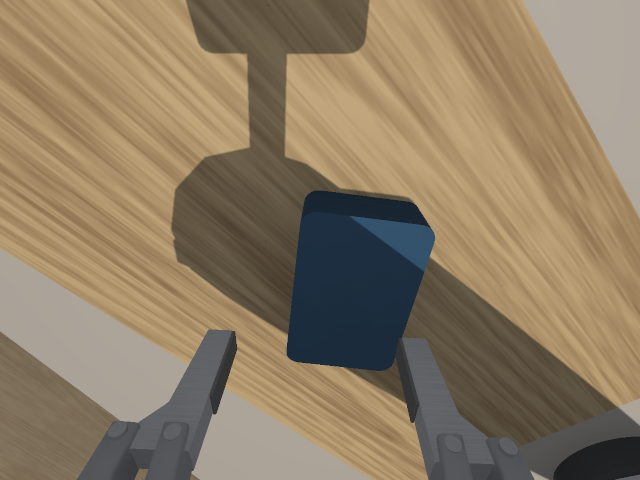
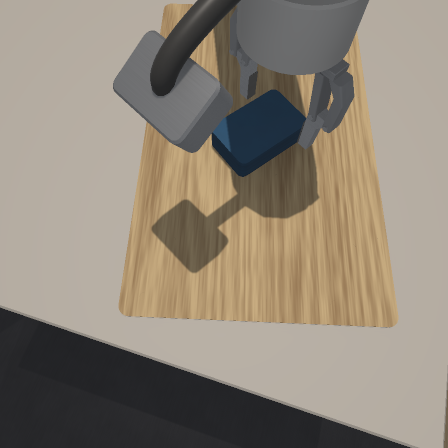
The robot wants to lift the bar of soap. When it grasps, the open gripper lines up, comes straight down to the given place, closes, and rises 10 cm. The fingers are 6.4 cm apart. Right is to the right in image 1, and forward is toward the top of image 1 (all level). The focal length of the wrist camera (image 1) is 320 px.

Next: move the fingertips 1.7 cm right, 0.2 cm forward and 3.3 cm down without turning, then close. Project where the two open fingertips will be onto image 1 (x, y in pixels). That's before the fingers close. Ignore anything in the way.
[287, 286] and [419, 292]

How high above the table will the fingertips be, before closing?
1.6 cm

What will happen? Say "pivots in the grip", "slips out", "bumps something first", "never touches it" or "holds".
holds
